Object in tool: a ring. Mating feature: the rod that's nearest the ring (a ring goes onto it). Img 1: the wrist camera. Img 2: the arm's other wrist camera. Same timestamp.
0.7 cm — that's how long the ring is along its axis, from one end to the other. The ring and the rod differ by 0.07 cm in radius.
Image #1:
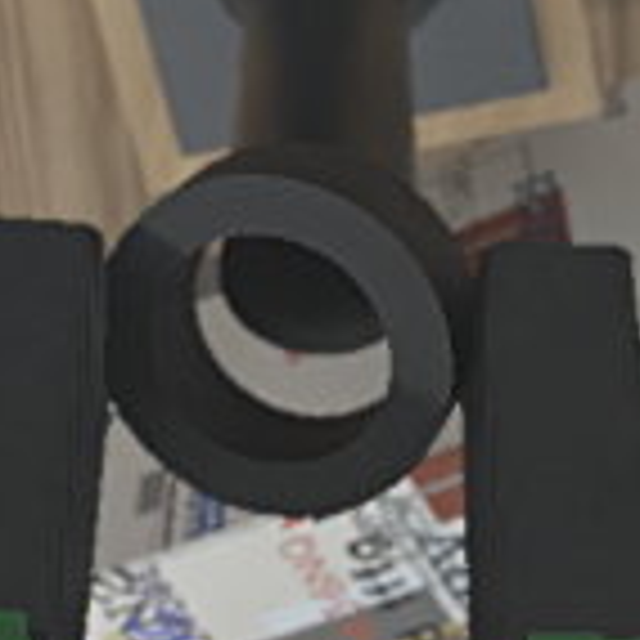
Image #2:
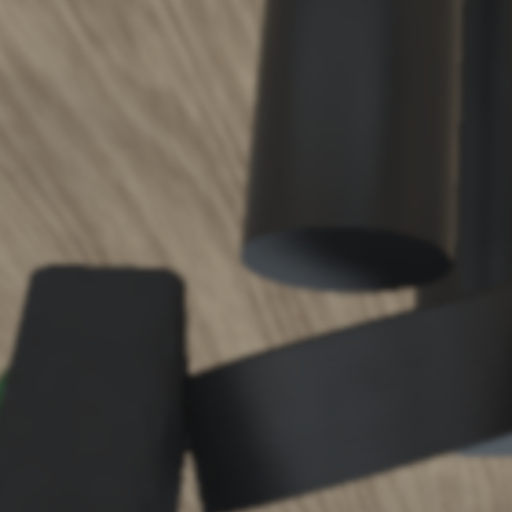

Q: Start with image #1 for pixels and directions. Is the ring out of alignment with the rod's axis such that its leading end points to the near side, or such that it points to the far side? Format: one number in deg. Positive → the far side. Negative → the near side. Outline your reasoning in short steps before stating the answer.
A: Leading end at (307, 308)
10 mm back along its center line: (251, 370)
If it were straight, that would be at (304, 414)
The difference has a component of 34.5 px to the near side
At about 14.8 px/mm, that's 34.5 / 14.8 = 2.3 mm
Its back end leans asin(2.3 / 10) = 13° that way, so its leading end points to the far side
=> +13

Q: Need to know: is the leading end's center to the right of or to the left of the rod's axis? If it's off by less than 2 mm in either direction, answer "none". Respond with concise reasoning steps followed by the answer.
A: Leading end at (307, 308), rod at (321, 274)
Gap along the axis ≈ 3.7 mm
Pushed straight on, it lands at (308, 272)
Its miss has a component of 13.1 px left
Scale that way ≈ 17.17 px/mm
Offset = 13.1 / 17.17 = 0.8 mm
=> none
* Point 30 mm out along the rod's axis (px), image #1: (316, 626)
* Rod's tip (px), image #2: (346, 261)
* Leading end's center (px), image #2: (356, 330)
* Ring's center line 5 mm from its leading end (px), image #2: (377, 423)
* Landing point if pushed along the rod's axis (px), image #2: (360, 262)
